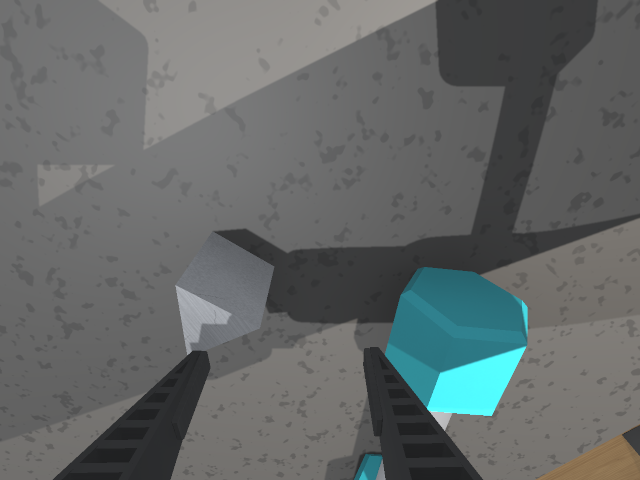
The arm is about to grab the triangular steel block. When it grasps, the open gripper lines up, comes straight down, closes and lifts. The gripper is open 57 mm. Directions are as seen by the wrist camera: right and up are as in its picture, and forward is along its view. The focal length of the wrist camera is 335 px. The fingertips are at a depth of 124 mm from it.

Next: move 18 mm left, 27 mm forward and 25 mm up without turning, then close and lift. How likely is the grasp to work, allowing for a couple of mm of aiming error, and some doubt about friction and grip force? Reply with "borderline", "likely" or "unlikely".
likely

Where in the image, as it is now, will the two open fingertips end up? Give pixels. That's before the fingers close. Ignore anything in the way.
(189, 283) and (315, 280)

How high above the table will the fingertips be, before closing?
12 mm

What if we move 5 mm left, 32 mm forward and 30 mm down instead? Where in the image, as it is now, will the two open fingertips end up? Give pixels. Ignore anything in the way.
(220, 397) and (342, 395)

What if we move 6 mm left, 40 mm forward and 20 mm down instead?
(223, 371) and (339, 369)
